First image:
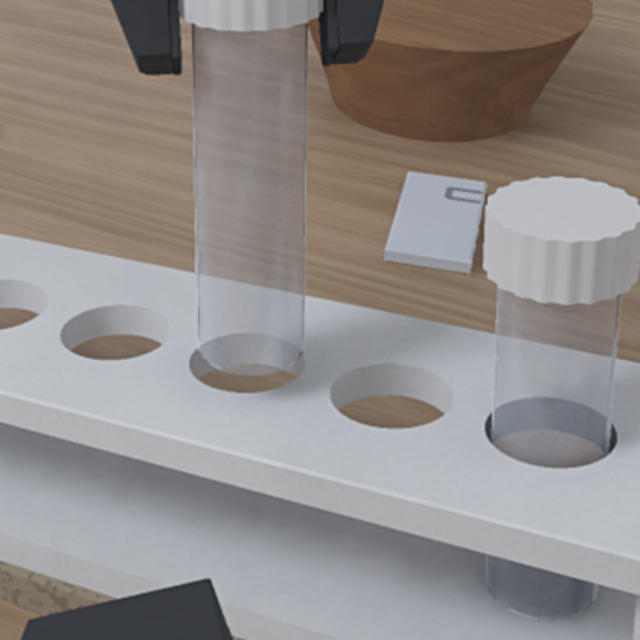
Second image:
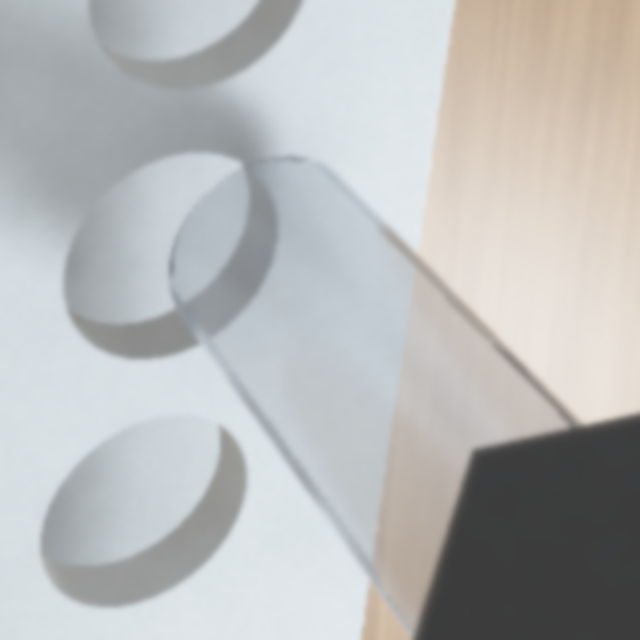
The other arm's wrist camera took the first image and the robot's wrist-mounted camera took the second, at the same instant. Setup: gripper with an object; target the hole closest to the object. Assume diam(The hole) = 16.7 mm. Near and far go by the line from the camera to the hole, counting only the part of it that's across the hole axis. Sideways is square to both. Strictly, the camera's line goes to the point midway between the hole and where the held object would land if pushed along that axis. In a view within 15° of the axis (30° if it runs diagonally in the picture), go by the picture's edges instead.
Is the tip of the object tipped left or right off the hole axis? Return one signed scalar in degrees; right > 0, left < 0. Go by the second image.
1

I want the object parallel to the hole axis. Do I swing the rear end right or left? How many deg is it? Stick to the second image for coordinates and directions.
Right, 1 degree

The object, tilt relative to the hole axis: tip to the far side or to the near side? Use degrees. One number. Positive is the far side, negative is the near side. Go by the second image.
2

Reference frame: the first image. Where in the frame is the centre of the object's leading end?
(250, 351)

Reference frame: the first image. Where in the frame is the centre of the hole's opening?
(246, 362)

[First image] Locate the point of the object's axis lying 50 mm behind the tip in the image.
(249, 4)

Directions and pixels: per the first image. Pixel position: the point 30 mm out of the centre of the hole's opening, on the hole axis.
(240, 171)

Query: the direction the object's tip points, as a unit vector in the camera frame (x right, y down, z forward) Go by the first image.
[0.04, 0.92, 0.39]

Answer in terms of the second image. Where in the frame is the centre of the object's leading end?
(261, 244)

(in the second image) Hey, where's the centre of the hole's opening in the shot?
(174, 257)

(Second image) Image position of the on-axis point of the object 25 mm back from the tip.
(426, 441)

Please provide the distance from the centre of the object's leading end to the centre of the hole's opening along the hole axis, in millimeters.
4.8 mm

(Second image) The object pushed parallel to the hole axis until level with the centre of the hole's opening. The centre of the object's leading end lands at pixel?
(233, 213)

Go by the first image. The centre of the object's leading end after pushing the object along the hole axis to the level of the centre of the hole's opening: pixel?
(251, 381)
